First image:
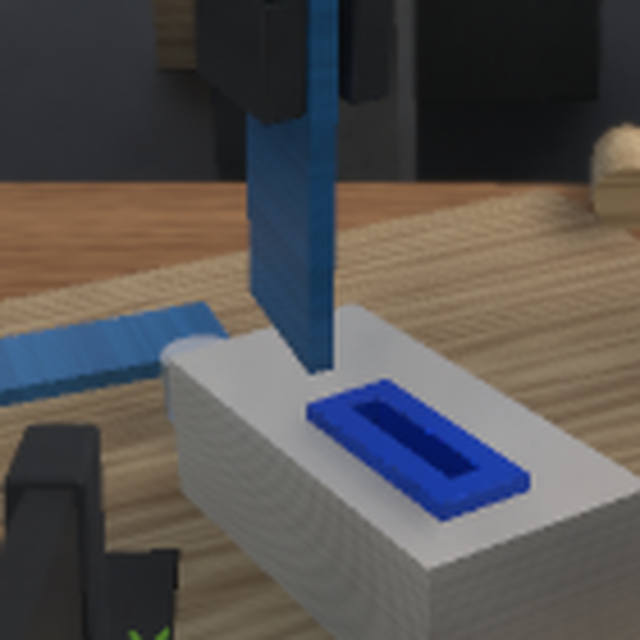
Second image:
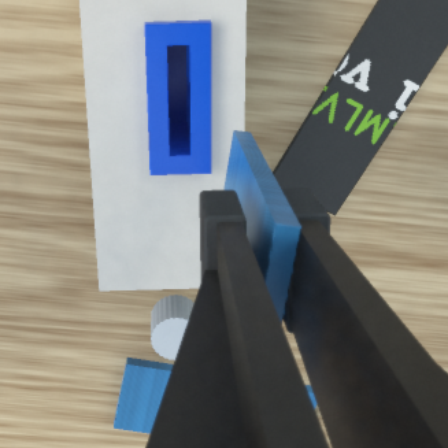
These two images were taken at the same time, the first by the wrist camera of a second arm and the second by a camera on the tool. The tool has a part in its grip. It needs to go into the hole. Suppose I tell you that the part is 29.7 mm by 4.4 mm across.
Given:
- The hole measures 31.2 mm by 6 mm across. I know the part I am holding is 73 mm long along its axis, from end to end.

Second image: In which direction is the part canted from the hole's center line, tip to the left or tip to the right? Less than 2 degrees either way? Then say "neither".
neither
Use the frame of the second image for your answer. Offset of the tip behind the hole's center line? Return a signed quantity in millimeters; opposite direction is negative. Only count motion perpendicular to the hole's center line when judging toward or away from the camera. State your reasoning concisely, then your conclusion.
The second image: tip at (232, 186), hole at (179, 102)
The first image: tip at (289, 330), hole at (412, 435)
Let g be the gap along the axis, d the offset away from the second image's camera, and s the offset to the right in the second image
s ≈ 10.3 mm
In the second image it looks 22.9 mm out along the axis: 0.29 g + 0.95 d - 0.08 s = 22.9
In the first image it looks 18.6 mm out along the axis: 0.88 g + 0.36 d - 0.32 s = 18.6
Solving: g = 16.8 mm, d = 19.9 mm
=> 19.9
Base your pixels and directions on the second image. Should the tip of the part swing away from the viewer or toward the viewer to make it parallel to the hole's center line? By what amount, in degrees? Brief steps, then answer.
If it were straight, the part would be seen about 24° from end-on
It's seen about 17° from end-on
Its tail end leans 24 - 17 = 7° toward the viewer, so its tip points away from the viewer
=> 7 degrees toward
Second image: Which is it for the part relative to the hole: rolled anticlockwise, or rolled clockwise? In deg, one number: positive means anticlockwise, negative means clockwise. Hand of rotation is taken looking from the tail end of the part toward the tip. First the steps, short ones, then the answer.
Across its tip, its midline runs from (224, 185) to (240, 187)
Matched to the hole, that would run from (224, 186) to (241, 185)
So it's rolled about 9° clockwise
=> -9
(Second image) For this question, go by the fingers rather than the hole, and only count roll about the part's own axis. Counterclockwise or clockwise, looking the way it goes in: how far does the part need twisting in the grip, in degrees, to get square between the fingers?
counterclockwise, 9 degrees
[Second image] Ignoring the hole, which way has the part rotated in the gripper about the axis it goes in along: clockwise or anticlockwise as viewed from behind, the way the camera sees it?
clockwise
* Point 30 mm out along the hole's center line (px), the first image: (409, 274)
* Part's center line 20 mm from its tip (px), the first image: (289, 226)
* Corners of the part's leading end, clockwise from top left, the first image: (249, 293), (272, 288), (333, 370), (308, 375)
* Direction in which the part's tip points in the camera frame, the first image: [0.03, 0.83, 0.55]
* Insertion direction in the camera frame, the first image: [0.08, 0.88, 0.46]
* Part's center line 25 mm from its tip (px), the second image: (242, 216)
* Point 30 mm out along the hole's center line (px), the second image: (182, 139)
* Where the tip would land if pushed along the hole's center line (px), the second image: (227, 162)
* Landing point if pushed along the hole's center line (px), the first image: (294, 416)
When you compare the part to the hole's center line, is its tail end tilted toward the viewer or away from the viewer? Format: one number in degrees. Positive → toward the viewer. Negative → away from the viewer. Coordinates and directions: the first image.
6
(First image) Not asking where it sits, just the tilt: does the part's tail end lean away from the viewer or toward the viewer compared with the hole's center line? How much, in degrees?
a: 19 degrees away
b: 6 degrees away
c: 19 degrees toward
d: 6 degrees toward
d
